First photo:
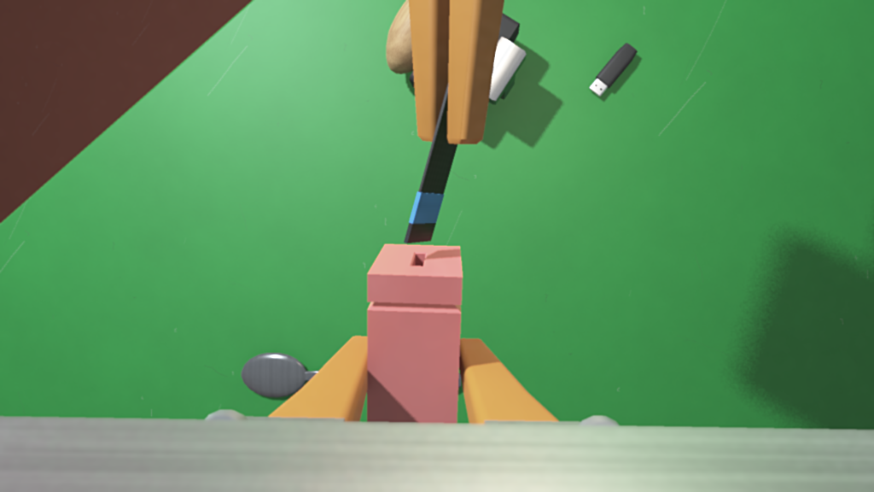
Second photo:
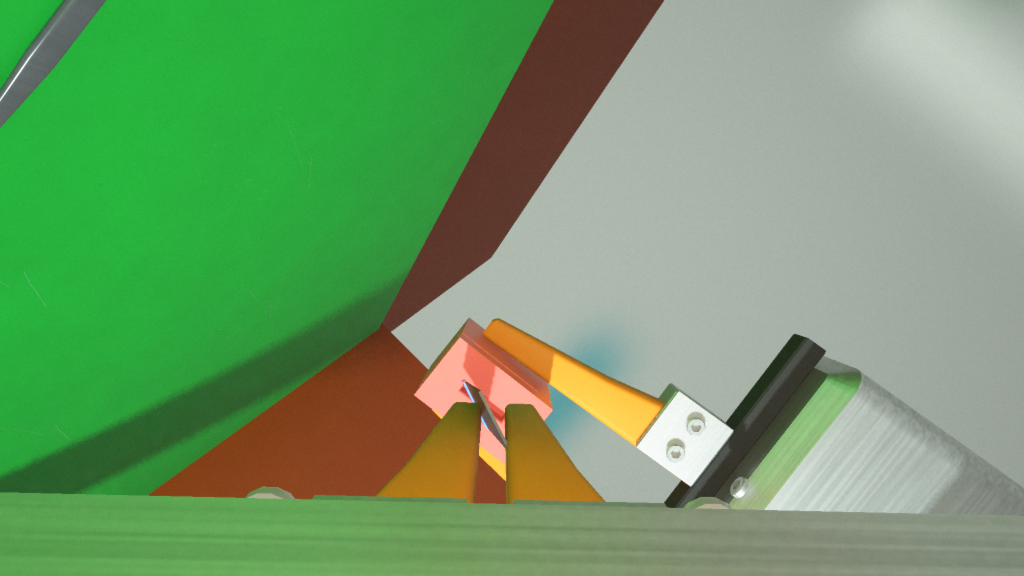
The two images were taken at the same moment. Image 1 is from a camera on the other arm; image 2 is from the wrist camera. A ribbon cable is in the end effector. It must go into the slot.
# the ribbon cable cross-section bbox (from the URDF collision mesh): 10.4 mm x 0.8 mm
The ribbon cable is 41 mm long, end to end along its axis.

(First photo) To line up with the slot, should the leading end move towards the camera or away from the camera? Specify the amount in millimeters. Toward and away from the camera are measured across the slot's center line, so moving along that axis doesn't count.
2 mm towards
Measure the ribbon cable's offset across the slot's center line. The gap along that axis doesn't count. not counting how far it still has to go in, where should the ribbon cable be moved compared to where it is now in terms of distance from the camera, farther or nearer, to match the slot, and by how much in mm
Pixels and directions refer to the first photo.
nearer, 2 mm
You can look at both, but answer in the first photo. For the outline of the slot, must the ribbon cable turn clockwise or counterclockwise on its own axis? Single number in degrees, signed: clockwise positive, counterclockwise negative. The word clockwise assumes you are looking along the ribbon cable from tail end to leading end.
-25
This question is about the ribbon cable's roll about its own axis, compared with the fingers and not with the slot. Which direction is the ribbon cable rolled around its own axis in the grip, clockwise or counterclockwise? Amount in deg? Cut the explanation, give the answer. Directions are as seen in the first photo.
29° counterclockwise
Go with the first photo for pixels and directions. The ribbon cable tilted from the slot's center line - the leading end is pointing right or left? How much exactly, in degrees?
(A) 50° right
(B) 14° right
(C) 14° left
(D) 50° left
C
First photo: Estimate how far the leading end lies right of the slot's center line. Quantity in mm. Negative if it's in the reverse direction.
0
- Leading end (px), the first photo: (417, 241)
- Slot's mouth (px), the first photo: (419, 258)
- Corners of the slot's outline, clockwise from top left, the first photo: (415, 252), (425, 252), (423, 265), (411, 265)
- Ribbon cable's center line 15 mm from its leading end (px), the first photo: (438, 168)
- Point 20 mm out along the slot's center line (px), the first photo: (421, 154)
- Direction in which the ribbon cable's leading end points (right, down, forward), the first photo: [-0.27, 0.94, 0.19]
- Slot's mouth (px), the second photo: (483, 402)
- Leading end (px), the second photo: (473, 401)
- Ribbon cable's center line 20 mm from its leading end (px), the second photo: (482, 409)
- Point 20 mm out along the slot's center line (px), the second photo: (478, 432)
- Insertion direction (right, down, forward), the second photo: [0.00, -0.10, 0.99]
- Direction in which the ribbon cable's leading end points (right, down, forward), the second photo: [-0.14, 0.10, 0.99]
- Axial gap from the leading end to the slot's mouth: 3 mm
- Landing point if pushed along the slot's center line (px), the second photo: (474, 397)
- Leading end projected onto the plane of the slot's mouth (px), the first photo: (417, 256)
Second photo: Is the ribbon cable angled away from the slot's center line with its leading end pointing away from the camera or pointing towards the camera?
Away
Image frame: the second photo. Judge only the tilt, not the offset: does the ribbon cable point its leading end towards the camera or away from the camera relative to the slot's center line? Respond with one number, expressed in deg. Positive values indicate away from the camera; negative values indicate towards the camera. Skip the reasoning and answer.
13
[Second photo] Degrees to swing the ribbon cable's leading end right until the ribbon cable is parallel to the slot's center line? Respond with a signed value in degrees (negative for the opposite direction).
6
